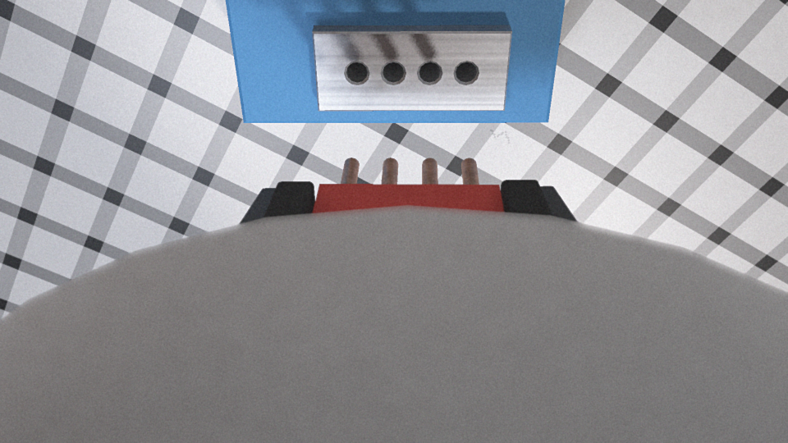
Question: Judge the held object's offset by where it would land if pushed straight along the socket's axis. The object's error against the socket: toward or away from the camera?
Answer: Away
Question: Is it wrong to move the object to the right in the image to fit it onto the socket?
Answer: No
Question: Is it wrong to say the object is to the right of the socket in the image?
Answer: Yes
